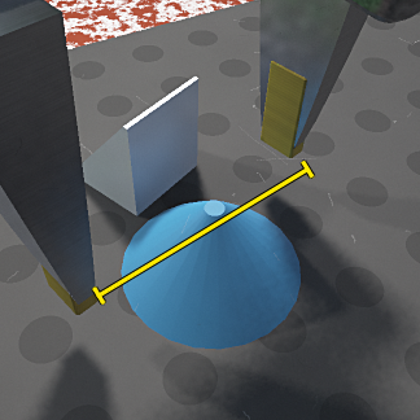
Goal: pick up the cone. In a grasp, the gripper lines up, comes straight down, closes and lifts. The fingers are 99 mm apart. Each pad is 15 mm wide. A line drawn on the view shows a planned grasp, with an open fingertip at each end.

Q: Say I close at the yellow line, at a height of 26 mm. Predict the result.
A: It slips out of the fingers as they lift.
